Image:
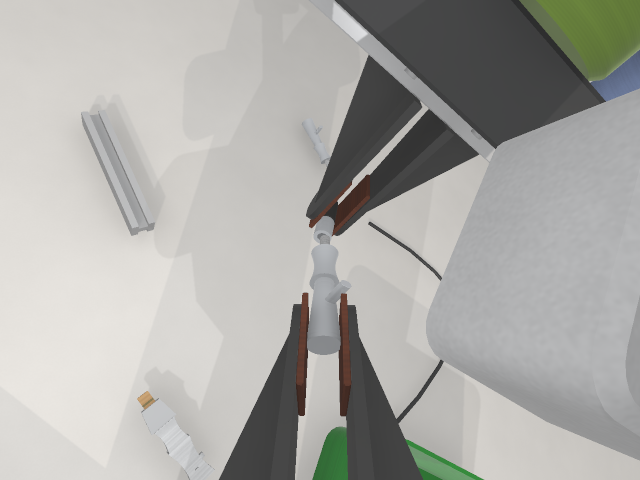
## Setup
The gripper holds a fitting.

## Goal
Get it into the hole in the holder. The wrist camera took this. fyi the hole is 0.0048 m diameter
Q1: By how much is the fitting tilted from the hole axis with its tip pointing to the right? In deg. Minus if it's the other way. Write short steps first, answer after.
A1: Tip at [325, 238]
50 mm back along its center line: [323, 336]
If it were straight, that would be at [303, 334]
The difference has a component of 20.0 px to the right
At about 2.95 px/mm, that's 20.0 / 2.95 = 6.8 mm
Its tail end leans asin(6.8 / 50) = 8° that way, so its tip points to the left
Answer: -8
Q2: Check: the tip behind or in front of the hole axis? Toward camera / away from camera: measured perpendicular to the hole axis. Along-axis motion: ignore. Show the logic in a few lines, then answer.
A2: Tip at [325, 238], hole at [322, 237]
Gap along the axis ≈ 6.2 mm
Pushed straight in, it lands at [327, 229]
Its miss has a component of 8.5 px toward the viewer
Scale that way ≈ 1.62 px/mm
Offset = 8.5 / 1.62 = 5.2 mm
Answer: In front
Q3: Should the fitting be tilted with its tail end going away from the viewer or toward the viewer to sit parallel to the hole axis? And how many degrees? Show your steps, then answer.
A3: If it were straight, the fitting would be seen about 42° from end-on
It's seen about 41° from end-on
Its tail end leans 42 - 41 = 1° toward the viewer, so its tip points away from the viewer
Answer: Away, 1°
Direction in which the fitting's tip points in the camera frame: [0.01, -0.67, 0.74]
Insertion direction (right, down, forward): [0.15, -0.66, 0.73]
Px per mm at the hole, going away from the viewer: 1.6
